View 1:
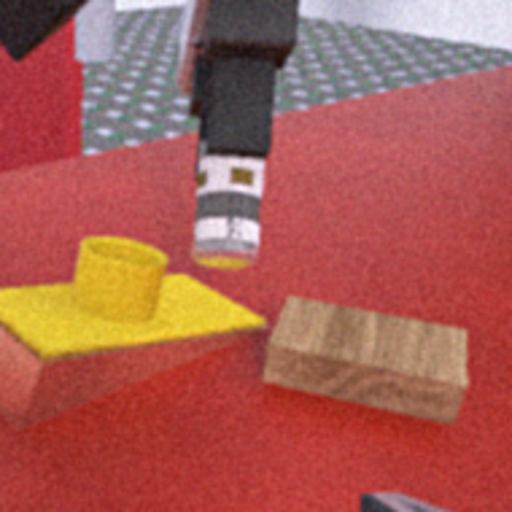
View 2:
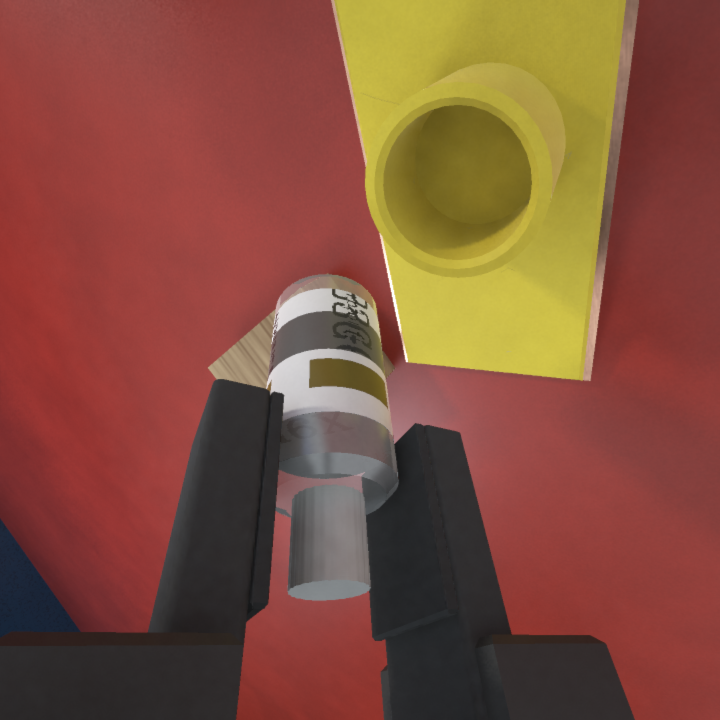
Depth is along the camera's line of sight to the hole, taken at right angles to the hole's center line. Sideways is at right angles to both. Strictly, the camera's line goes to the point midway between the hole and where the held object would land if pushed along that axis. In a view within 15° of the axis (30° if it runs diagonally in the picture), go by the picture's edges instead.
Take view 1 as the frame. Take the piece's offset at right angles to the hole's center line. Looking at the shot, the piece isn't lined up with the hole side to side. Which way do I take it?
Left
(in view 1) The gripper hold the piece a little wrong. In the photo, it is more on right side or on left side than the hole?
Right side
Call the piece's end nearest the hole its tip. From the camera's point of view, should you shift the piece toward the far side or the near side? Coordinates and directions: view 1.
The far side
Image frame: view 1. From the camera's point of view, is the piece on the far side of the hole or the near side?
The near side
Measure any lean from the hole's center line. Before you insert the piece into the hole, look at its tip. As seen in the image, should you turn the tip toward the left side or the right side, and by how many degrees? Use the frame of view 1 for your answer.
The left side, 9 degrees
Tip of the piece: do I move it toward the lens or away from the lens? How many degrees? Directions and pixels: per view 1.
Away from the lens, 28°
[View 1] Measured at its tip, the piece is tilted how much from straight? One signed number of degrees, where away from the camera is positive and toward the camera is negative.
-28°
